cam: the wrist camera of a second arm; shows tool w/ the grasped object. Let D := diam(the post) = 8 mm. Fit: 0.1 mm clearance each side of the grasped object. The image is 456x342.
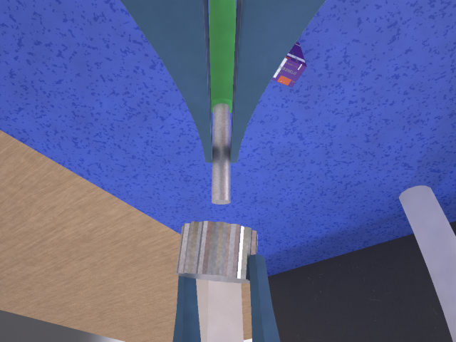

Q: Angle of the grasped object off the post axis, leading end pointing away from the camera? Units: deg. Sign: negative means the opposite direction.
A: 3

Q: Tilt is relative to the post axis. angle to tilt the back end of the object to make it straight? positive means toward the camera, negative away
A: -3°

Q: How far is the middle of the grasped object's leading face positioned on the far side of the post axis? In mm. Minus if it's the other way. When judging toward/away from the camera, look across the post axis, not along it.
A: -1.6

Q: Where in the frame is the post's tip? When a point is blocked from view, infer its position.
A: [221, 202]

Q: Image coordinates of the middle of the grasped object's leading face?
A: [220, 230]

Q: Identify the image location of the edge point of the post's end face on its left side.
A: [211, 202]

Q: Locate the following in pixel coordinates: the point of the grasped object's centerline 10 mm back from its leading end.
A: [217, 256]

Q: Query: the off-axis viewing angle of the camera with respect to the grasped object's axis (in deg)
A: 78°

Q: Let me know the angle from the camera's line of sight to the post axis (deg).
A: 76°

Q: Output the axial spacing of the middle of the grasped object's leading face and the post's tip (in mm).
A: 12.1 mm

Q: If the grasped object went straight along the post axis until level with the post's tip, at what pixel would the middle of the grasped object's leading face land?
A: [220, 201]

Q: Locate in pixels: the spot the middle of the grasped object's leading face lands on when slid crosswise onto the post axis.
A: [220, 231]
